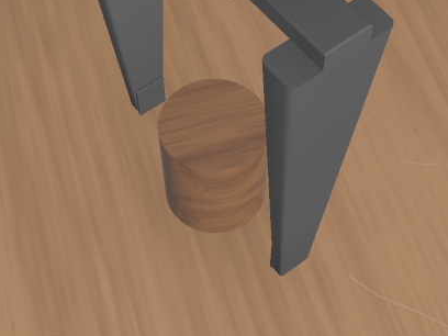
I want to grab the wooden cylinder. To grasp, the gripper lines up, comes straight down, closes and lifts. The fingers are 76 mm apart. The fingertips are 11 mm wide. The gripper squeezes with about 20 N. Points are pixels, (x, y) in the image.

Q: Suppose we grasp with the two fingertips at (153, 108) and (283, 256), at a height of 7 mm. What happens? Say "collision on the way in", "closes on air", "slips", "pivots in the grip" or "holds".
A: holds
